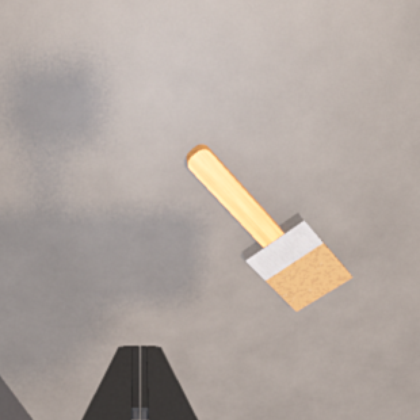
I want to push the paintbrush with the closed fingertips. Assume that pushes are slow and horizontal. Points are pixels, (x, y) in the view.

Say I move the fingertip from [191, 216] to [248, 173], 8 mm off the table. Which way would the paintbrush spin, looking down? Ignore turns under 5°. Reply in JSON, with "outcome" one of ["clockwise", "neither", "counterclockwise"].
{"outcome": "clockwise"}
